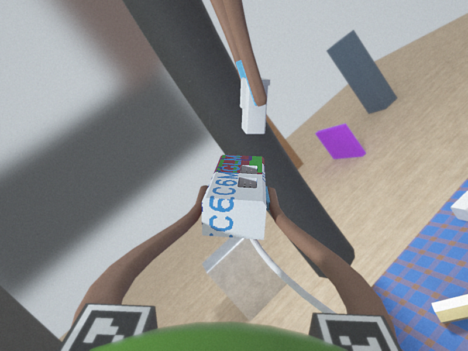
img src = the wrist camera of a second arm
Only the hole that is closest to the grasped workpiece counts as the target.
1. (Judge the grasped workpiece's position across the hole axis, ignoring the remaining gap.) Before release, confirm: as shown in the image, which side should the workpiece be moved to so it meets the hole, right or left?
Left
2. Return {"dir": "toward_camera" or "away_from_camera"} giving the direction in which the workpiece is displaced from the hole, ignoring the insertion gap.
{"dir": "toward_camera"}
